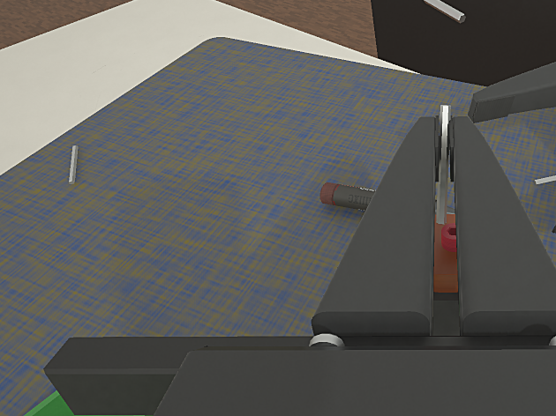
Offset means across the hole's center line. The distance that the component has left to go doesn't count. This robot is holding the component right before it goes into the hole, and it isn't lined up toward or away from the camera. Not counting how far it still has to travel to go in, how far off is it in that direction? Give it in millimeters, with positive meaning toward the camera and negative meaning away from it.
-3 mm

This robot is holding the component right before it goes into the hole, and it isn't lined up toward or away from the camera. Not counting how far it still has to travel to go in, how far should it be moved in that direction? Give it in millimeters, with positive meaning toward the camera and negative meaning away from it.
+3 mm

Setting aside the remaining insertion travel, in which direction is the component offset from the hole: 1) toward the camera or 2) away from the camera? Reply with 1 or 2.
2

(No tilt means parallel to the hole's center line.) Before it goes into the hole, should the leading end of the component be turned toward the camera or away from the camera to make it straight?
away

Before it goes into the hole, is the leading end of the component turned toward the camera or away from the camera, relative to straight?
toward

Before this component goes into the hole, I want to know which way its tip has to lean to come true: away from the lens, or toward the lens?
Away from the lens

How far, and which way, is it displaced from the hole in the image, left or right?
4 mm left

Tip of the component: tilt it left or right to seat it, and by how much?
Right by 3°

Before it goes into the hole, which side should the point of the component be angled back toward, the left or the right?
It should be angled back toward the right.
